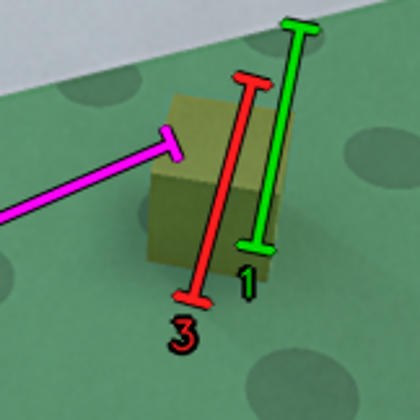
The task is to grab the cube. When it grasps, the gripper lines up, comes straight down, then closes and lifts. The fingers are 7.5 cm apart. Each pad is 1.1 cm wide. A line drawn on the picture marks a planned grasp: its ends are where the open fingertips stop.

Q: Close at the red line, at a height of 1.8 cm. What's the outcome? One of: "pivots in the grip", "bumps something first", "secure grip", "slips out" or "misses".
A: secure grip
